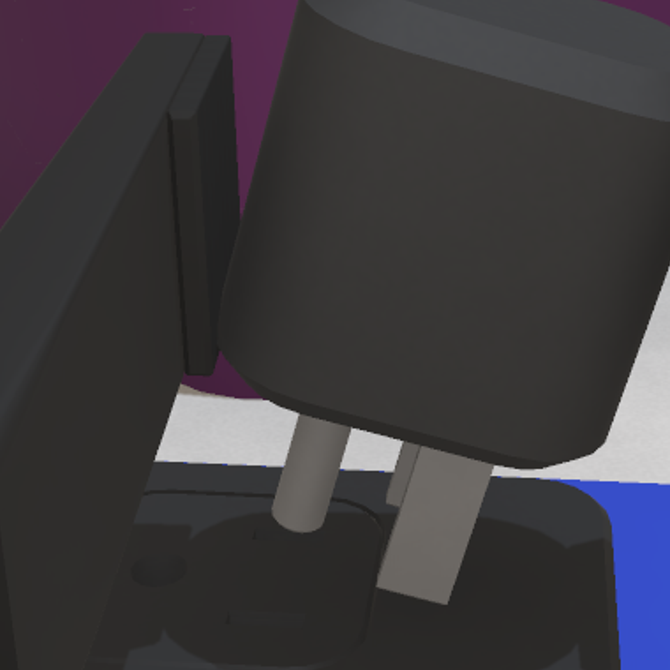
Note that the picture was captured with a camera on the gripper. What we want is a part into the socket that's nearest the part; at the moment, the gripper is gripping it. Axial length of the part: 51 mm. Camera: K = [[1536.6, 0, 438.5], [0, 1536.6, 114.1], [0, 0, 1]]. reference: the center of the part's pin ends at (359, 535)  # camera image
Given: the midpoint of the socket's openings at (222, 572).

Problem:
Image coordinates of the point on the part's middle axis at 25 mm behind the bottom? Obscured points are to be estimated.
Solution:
(434, 294)
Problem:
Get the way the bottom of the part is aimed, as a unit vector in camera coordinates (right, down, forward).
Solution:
[-0.27, 0.91, 0.32]
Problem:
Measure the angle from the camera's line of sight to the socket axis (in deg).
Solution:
55.1
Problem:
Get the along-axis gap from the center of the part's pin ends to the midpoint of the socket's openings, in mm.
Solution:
5
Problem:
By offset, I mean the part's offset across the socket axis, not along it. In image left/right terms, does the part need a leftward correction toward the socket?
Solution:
Yes
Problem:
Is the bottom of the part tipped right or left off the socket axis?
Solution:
left
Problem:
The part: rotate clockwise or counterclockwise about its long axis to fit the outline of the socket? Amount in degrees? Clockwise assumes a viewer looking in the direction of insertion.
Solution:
2.4° clockwise
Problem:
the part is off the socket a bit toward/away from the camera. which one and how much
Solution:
toward, 2 mm
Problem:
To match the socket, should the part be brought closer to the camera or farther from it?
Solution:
Farther
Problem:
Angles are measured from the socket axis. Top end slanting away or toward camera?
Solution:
toward
